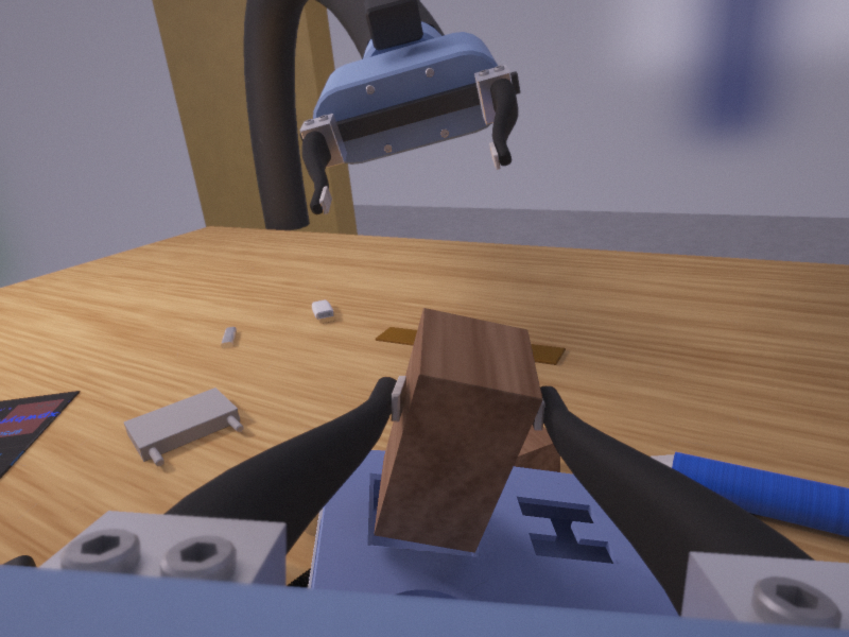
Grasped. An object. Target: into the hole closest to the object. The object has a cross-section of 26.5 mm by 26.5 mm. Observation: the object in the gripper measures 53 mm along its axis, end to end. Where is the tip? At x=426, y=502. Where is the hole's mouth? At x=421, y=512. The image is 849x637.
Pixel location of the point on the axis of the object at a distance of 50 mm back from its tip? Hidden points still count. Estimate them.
x=474, y=360

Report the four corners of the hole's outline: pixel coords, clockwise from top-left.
x=374, y=476, x=461, y=486, x=474, y=552, x=373, y=542

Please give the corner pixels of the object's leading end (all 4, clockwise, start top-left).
x=383, y=458, x=471, y=474, x=474, y=553, x=373, y=535

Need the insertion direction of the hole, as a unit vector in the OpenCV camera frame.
[-0.20, 0.92, 0.35]

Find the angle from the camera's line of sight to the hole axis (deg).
51°

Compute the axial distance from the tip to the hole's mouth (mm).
6 mm

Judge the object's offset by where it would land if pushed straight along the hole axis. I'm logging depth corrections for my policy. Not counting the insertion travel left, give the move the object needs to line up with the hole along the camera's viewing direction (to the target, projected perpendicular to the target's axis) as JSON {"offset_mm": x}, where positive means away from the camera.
{"offset_mm": 3}

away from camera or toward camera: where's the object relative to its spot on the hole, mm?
toward camera, 3 mm

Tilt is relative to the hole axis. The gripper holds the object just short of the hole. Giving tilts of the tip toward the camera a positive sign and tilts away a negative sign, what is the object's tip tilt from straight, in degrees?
-11°

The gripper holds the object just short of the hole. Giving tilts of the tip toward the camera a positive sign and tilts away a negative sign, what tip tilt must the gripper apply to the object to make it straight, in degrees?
+11°

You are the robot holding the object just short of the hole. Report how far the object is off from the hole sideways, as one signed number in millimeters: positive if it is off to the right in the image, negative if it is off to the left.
+1 mm

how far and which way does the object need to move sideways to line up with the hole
1 mm left

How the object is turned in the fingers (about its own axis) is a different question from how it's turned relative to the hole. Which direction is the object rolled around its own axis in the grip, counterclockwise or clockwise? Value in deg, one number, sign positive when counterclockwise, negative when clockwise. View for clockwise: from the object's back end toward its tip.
2

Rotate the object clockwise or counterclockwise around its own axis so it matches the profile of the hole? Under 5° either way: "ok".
ok

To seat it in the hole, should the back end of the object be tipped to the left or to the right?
left

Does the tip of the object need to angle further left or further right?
Further right

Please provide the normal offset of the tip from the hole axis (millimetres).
3 mm
